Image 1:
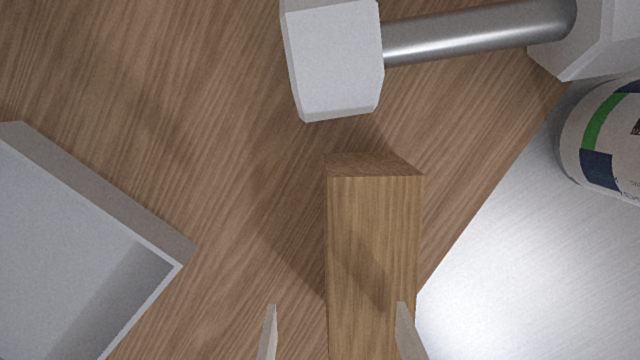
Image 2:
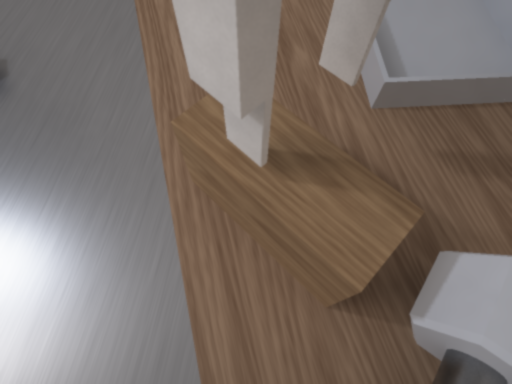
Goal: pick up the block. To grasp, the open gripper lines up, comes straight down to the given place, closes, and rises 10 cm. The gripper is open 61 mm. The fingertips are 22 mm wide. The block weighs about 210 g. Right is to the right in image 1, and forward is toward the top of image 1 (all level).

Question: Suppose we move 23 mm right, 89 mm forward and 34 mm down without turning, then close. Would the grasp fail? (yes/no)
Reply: yes

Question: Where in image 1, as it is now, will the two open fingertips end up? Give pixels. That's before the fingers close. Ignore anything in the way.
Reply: (319, 139) and (431, 138)

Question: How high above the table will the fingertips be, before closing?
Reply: 39 mm
